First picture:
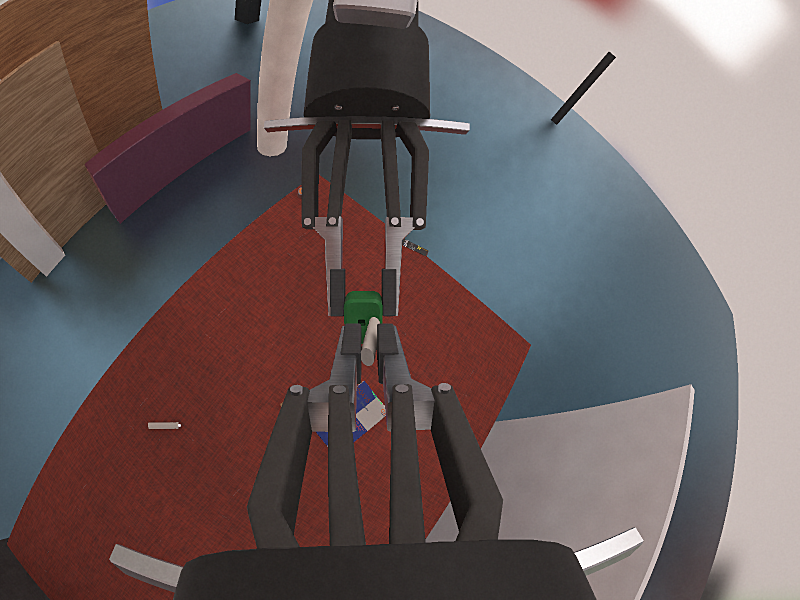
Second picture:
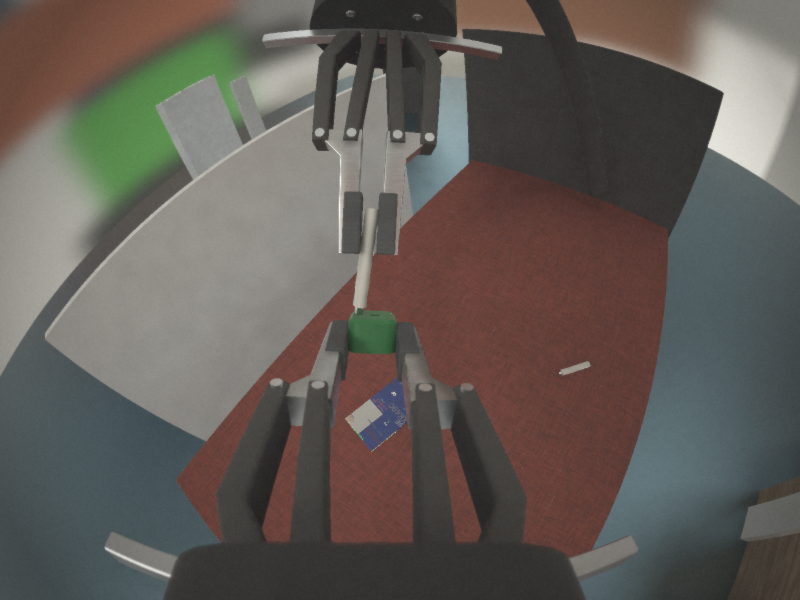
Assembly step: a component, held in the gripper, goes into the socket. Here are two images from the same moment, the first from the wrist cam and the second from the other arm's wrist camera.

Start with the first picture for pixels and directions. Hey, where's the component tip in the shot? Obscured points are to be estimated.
(375, 322)
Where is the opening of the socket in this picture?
(361, 322)
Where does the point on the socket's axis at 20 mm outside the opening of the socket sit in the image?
(361, 338)
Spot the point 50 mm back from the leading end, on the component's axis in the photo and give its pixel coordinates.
(367, 354)
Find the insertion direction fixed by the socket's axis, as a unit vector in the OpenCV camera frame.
[-0.09, -0.39, 0.92]
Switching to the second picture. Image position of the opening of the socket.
(374, 315)
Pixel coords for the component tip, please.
(358, 313)
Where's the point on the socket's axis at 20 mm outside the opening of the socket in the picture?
(376, 275)
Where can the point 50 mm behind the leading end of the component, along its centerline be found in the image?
(371, 214)
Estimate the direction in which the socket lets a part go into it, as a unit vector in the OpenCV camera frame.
[-0.05, 0.99, 0.16]
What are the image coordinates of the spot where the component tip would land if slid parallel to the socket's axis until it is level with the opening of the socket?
(358, 314)
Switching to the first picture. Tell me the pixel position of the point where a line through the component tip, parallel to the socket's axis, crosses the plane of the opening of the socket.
(375, 322)
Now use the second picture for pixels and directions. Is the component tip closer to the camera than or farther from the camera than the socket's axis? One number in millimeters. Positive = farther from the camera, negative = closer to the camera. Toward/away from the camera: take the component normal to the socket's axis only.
-0.2
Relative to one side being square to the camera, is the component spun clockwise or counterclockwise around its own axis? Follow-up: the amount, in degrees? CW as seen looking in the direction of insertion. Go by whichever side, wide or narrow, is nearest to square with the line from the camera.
Can't tell exactly from this view: somewhere between 39° clockwise and 22° counterclockwise. I'd look again from closer, or from another side.
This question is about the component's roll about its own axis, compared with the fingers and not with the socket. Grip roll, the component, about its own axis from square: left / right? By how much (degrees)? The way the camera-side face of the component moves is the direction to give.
Can't tell exactly from this view: probably between 7° right and 48° right. A closer look or another angle would help.
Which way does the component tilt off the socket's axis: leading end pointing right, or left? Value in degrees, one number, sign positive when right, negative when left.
-5
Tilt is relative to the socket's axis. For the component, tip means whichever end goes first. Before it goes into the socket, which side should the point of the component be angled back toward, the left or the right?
It should be angled back toward the right.
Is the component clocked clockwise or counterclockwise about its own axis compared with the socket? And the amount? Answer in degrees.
Can't tell exactly from this view: probably between 4° clockwise and 36° counterclockwise. A closer look or another angle would help.
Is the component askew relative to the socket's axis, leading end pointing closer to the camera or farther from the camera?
farther
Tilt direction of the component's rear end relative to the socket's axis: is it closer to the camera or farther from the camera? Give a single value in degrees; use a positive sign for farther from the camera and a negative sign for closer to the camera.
-8
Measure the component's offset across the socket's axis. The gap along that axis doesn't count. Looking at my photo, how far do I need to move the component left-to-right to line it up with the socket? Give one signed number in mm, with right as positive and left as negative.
+8.2 mm
